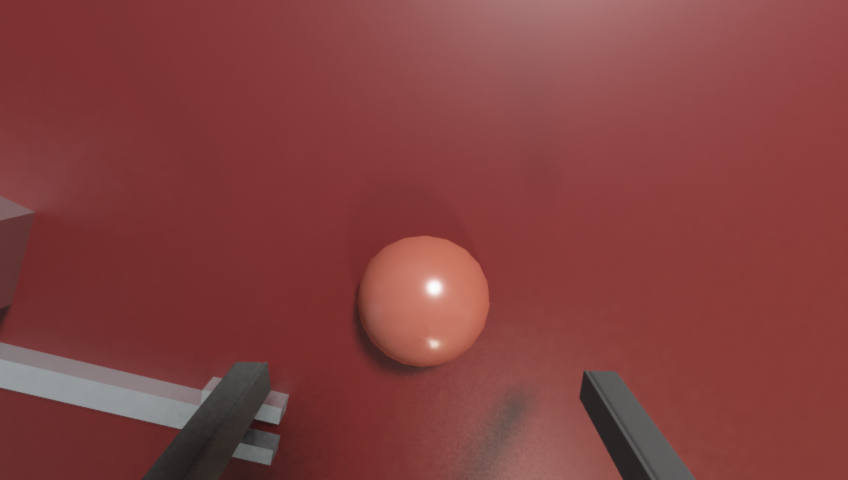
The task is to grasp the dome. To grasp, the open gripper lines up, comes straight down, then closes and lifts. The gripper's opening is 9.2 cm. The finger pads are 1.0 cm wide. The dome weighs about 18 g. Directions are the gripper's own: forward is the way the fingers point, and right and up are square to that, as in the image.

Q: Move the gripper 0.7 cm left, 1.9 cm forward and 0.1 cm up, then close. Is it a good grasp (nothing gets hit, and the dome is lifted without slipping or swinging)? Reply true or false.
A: false
